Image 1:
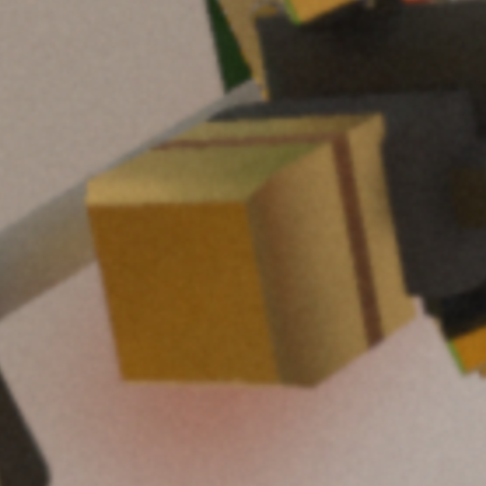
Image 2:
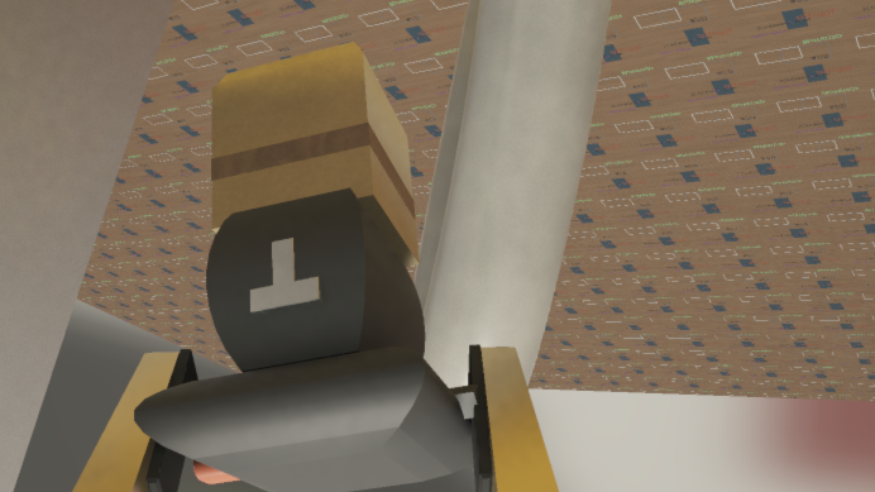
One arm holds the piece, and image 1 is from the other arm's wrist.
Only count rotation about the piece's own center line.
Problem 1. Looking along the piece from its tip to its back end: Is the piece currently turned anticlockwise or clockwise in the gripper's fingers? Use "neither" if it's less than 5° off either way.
clockwise

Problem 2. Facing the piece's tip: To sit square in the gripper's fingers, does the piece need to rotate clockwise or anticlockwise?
anticlockwise

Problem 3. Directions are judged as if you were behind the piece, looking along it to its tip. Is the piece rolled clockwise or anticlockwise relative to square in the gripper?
anticlockwise

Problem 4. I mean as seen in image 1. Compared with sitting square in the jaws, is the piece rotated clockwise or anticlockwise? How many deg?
clockwise, 15°
